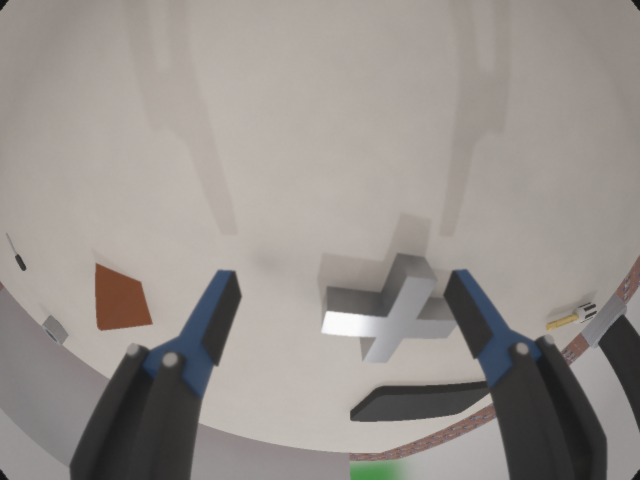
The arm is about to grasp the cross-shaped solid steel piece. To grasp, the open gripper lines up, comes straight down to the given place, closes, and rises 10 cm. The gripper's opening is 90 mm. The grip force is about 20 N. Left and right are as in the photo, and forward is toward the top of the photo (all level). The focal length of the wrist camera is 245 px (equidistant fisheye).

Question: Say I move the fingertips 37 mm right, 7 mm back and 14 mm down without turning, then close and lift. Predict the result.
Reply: It's held firmly, and lifts cleanly.

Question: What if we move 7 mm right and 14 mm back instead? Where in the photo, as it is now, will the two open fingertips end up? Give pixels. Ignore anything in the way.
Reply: (259, 308) and (449, 304)
